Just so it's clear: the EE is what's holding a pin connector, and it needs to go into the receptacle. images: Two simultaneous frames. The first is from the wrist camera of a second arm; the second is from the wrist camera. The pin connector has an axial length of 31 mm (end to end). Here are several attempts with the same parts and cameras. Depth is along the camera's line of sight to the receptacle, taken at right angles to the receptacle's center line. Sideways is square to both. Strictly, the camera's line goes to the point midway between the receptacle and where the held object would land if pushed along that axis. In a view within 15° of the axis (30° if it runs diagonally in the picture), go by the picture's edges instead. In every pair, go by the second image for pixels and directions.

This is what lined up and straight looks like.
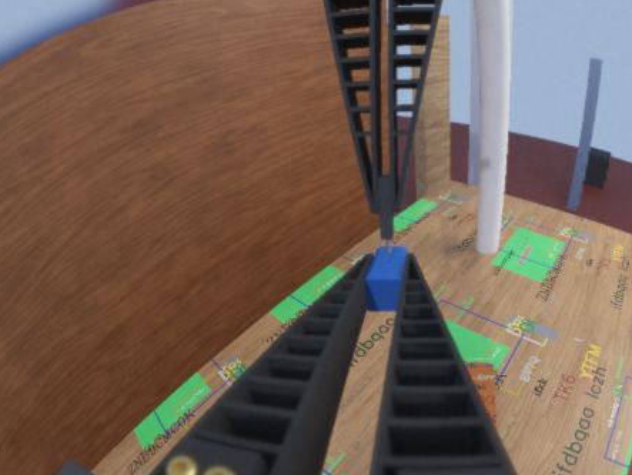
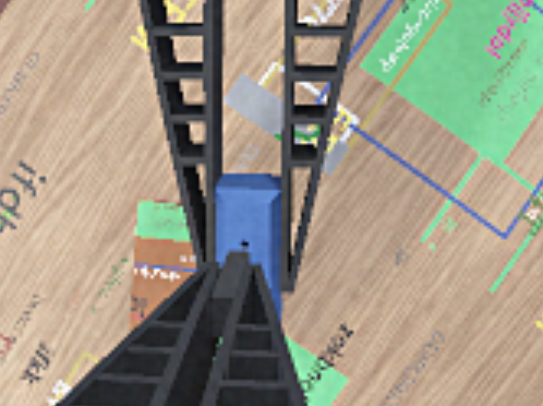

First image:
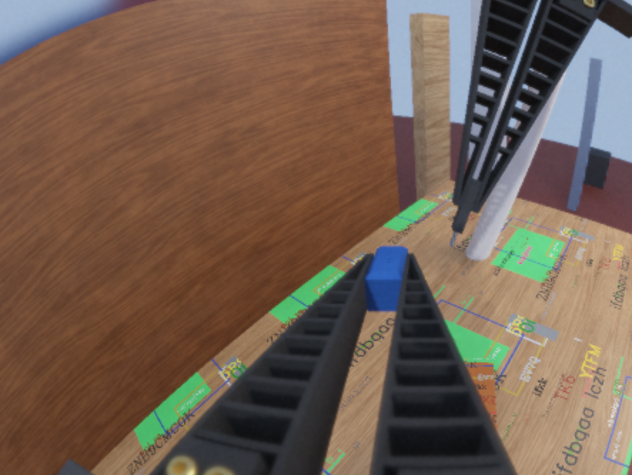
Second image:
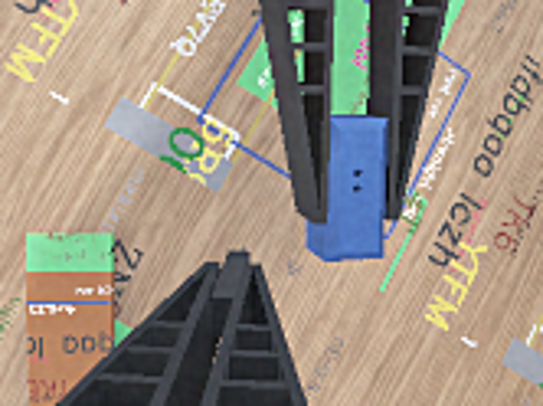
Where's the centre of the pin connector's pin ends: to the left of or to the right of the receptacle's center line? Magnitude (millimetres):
left, 26.2 mm

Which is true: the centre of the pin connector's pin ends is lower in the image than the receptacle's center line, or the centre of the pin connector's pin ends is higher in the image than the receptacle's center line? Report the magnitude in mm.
lower, 14.7 mm

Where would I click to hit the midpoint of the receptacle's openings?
(358, 181)

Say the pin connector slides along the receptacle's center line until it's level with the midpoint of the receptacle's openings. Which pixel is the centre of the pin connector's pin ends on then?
(242, 256)

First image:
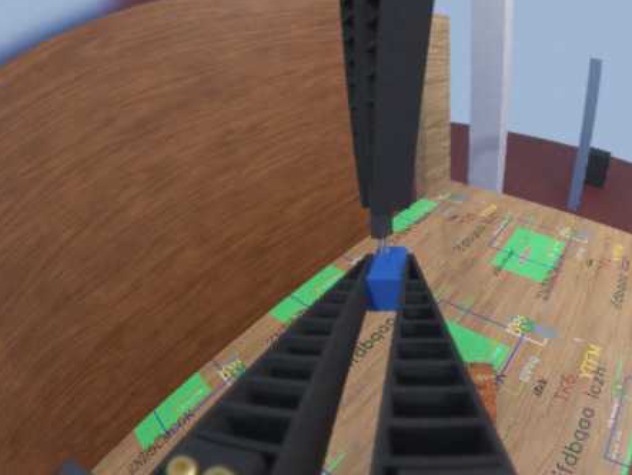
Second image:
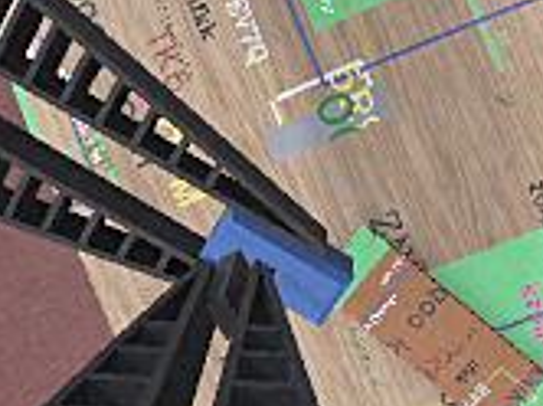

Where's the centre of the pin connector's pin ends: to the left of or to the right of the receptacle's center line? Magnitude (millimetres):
left, 5.1 mm

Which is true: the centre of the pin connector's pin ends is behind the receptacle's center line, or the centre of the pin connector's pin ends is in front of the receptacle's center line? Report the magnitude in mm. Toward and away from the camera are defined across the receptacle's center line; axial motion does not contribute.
in front, 2.8 mm

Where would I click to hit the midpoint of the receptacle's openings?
(265, 267)

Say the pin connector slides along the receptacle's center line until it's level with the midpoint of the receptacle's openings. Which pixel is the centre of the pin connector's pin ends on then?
(245, 249)

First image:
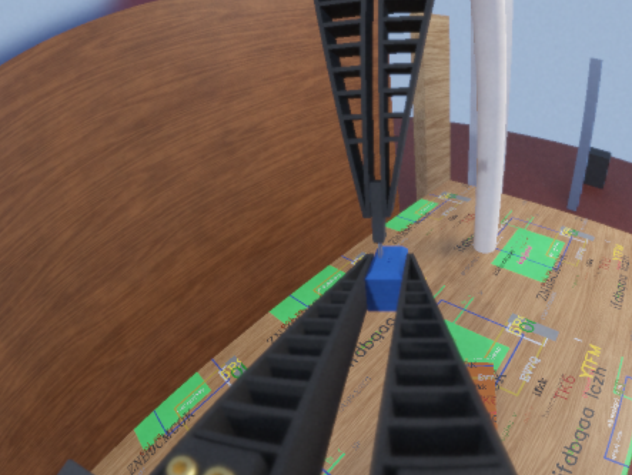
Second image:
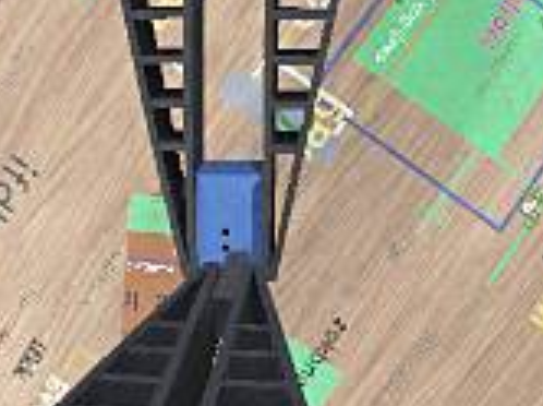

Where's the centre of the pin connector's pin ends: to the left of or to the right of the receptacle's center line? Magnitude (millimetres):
right, 4.7 mm

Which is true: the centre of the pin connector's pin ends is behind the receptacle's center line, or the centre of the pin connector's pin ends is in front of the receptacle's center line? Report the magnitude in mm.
behind, 2.1 mm

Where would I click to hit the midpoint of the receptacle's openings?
(225, 240)

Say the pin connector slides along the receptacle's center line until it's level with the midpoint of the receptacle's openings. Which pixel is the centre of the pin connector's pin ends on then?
(243, 256)

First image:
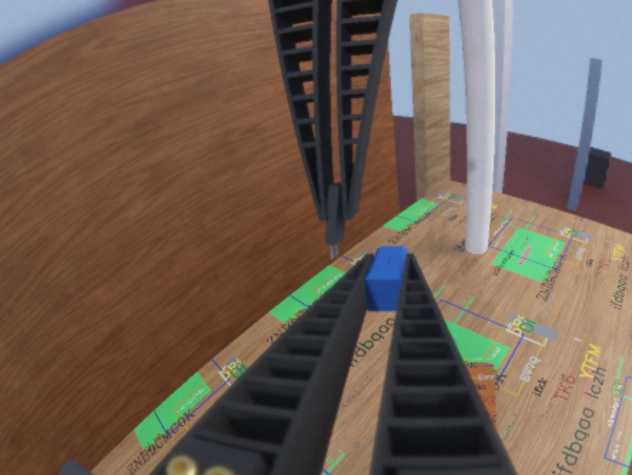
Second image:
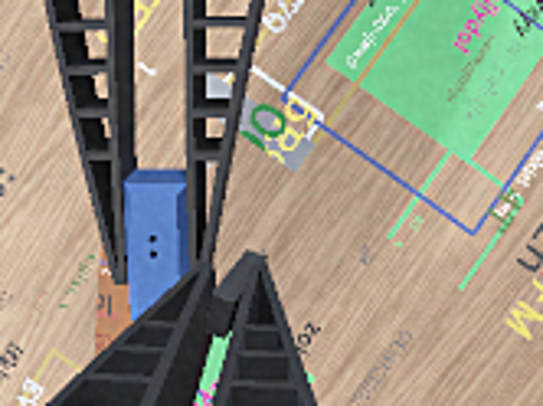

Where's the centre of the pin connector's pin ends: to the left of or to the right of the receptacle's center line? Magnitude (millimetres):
right, 22.1 mm

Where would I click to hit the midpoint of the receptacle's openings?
(153, 247)

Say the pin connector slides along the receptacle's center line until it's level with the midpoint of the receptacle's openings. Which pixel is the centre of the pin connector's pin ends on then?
(261, 257)

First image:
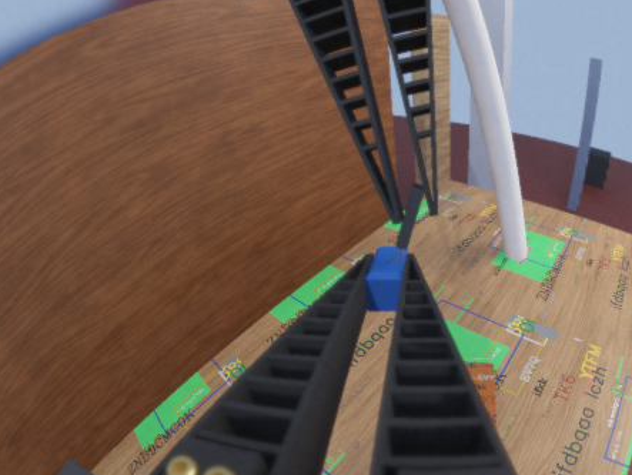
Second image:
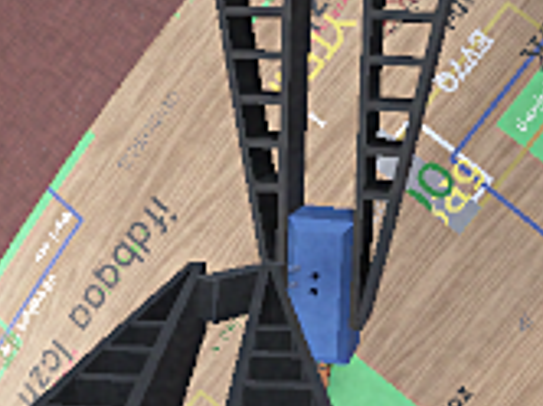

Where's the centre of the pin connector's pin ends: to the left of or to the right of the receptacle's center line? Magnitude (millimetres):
left, 3.6 mm

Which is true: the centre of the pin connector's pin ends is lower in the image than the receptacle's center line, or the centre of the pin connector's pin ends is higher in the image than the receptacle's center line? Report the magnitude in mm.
higher, 1.7 mm

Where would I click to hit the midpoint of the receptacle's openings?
(314, 284)

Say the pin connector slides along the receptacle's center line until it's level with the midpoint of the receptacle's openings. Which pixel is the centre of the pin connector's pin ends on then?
(297, 276)
